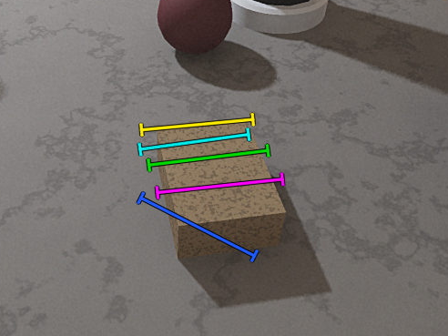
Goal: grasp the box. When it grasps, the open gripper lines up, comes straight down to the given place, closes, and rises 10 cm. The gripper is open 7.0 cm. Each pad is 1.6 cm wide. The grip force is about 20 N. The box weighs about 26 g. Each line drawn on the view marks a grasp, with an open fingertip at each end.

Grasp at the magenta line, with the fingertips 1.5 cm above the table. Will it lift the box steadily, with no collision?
Yes
